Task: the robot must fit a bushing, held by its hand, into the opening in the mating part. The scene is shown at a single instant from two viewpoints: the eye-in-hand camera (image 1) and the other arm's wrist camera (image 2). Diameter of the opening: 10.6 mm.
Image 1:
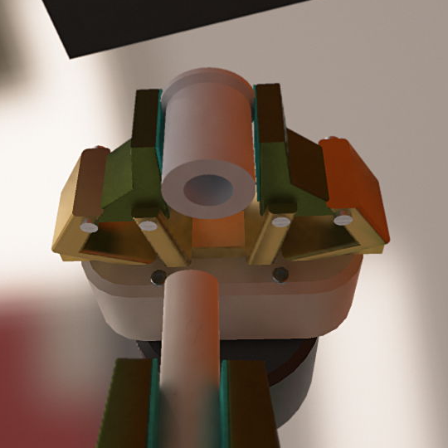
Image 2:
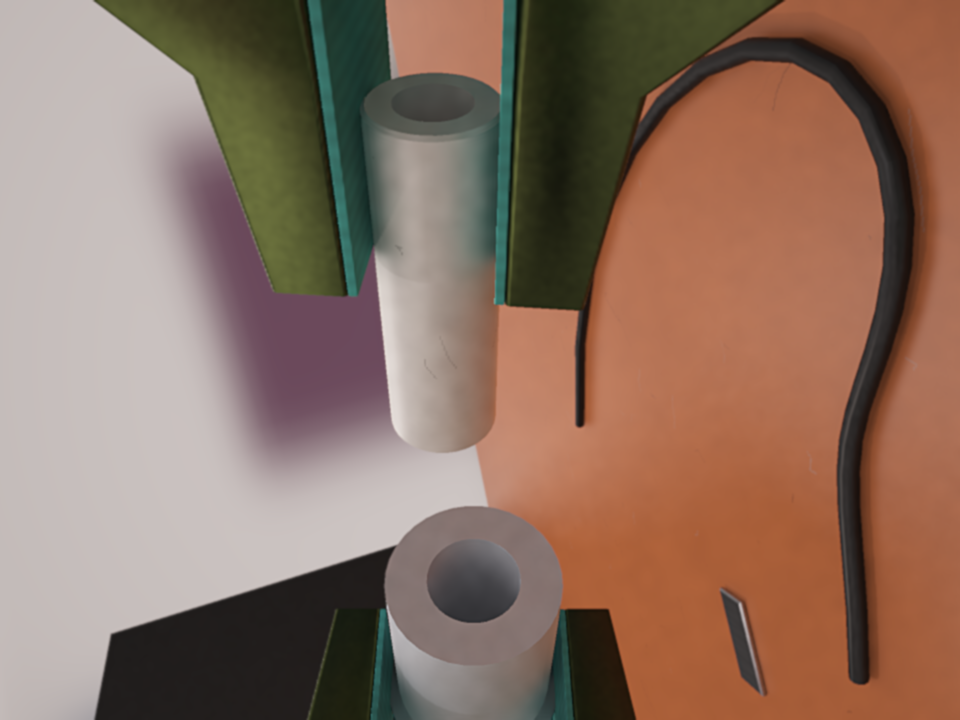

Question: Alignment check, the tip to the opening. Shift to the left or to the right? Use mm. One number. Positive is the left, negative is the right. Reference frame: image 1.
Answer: -3.1
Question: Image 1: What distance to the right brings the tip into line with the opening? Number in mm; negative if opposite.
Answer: 3.1
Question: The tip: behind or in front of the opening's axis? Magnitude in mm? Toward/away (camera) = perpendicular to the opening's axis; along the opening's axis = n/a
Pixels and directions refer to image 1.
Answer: In front, 3.0 mm
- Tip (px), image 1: [191, 284]
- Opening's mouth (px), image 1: [208, 190]
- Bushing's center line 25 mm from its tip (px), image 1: [189, 425]
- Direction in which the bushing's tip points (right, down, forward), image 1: [0.02, -0.73, 0.68]
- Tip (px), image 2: [443, 412]
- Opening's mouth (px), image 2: [473, 579]
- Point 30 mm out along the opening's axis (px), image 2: [474, 395]
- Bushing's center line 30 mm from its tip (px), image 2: [433, 113]
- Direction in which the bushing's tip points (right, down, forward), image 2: [-0.01, 0.72, 0.69]
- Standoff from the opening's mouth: 24.3 mm
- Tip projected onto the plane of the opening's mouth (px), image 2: [448, 554]
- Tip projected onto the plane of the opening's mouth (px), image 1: [193, 181]
